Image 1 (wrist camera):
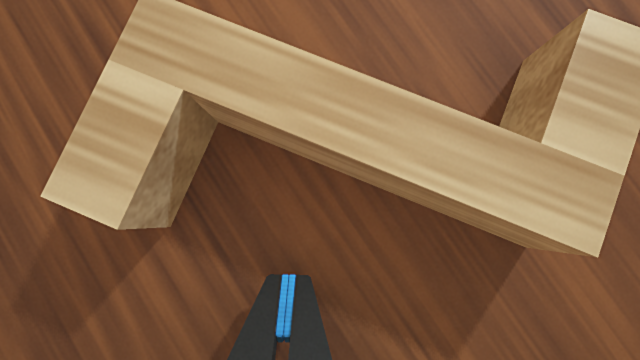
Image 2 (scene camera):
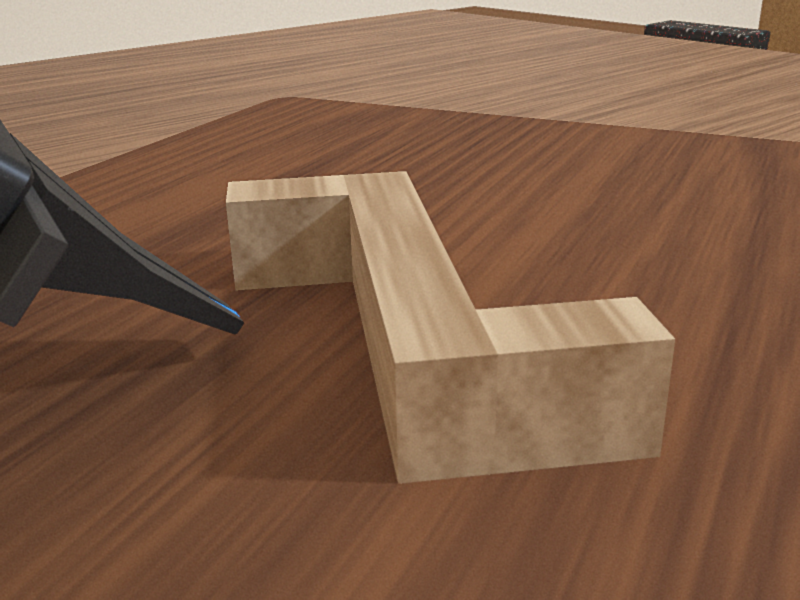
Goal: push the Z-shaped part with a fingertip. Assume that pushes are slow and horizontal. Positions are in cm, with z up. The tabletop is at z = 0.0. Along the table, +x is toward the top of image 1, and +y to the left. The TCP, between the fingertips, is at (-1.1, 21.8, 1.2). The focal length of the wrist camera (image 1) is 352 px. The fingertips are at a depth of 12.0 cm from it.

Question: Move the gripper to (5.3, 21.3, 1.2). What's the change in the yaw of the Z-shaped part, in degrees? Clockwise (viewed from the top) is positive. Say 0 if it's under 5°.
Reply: 14

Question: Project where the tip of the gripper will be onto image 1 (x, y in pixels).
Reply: (304, 97)

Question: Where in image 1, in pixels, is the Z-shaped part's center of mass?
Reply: (354, 130)

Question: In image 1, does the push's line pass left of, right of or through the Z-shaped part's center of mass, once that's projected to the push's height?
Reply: Left of it
